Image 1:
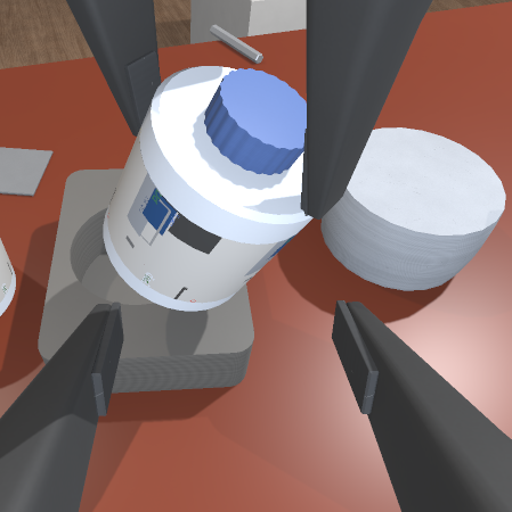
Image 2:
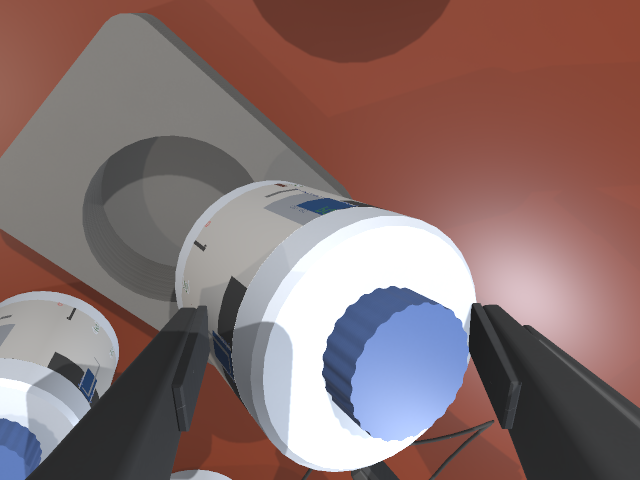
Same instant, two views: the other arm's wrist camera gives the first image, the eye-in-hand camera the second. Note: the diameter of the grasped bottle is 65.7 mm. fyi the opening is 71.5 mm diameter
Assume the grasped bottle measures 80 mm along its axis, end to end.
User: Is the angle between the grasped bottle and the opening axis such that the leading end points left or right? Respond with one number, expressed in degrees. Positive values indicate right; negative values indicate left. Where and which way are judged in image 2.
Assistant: -19
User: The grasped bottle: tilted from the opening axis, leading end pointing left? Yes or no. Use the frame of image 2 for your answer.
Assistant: Yes
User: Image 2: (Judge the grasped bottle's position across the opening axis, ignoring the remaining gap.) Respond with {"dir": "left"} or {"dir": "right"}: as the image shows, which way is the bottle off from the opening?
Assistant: {"dir": "right"}
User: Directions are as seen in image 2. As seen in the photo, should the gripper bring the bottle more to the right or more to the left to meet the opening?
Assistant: It should bring it more to the left.
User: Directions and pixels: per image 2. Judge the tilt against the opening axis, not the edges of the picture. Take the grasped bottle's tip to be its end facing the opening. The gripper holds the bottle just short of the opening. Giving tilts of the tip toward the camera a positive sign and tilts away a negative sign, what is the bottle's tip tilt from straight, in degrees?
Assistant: -11°
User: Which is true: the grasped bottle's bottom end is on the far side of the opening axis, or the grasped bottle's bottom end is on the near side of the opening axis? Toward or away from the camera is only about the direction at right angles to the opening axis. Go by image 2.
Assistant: Far side
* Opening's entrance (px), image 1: [139, 247]
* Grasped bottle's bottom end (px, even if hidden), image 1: [178, 242]
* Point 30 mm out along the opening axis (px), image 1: [135, 206]
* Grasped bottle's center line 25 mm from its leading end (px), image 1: [200, 209]
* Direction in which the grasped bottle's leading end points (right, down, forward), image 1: [-0.38, 0.51, 0.77]
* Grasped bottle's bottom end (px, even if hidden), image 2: [267, 272]
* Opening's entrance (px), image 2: [176, 224]
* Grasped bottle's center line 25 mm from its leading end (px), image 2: [299, 295]
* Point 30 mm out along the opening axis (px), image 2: [168, 256]
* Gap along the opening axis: 36.0 mm
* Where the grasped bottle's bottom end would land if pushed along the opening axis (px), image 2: [261, 233]
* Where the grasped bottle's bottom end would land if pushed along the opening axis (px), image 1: [178, 290]
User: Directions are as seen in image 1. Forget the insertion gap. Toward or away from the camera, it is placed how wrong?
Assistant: Too much toward the camera
